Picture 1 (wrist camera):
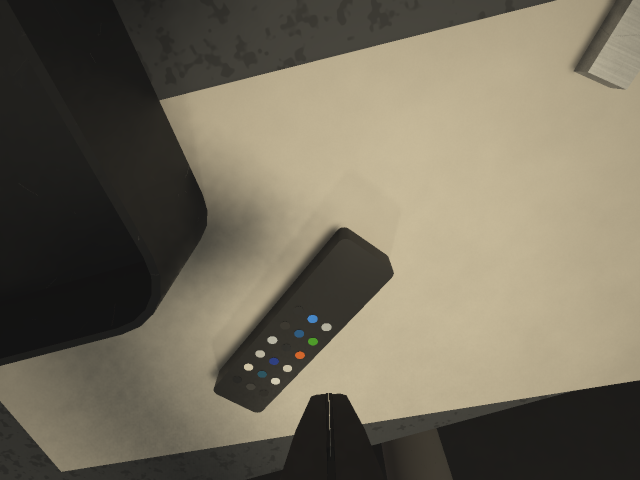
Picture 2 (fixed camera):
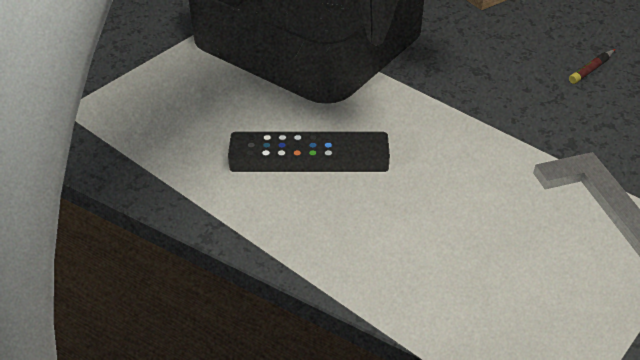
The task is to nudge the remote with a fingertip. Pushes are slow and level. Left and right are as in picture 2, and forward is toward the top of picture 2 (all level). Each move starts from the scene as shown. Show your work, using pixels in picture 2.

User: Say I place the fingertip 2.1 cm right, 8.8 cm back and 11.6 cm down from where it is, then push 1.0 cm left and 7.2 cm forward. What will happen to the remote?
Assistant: Center of mass: (309, 151)
Path: (396, 193) to (381, 144)
Looking along the push, its line passes 7.6 cm right of the center of mass.
Pushing on the right turns it counterclockwise.
Answer: It slides, and turns counterclockwise by about 20° (seen from above).

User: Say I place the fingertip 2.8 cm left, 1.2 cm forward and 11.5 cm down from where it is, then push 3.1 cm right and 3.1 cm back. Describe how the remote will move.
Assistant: Center of mass: (309, 151)
Path: (343, 127) to (373, 146)
Looking along the push, its line passes 5.1 cm left of the center of mass.
Pushing on the left turns it clockwise.
Answer: It slides, and turns clockwise by about 15° (seen from above).

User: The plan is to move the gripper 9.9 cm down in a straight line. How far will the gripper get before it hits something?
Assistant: Path of the gripper's tip: (375, 42) to (370, 122)
Height above the table: 12.7 cm to 2.8 cm
Nothing is in the way.
Answer: All the way

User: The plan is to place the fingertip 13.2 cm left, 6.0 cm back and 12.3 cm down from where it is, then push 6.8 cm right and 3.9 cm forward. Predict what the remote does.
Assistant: Center of mass: (309, 151)
Path: (242, 179) to (309, 153)
Looking along the push, its line passes 0.2 cm left of the center of mass.
The fingertip meets that side 60° from head-on, so it slides along it, and the force ends up left of the center of mass.
That turns it clockwise.
Answer: It slides, and turns clockwise by about 25° (seen from above).

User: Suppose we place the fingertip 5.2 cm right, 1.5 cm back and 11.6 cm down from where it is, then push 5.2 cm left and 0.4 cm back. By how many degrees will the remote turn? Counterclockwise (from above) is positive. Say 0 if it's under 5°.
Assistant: Center of mass: (309, 151)
Path: (420, 143) to (371, 146)
The line of the push goes through the center of mass.
That leaves almost no lever to turn it.
Answer: 0

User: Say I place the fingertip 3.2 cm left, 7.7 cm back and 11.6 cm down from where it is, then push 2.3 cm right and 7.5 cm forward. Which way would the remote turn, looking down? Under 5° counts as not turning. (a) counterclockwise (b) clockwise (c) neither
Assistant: Center of mass: (309, 151)
Path: (341, 186) to (361, 136)
Looking along the push, its line passes 4.7 cm right of the center of mass.
Pushing on the right turns it counterclockwise.
Answer: a
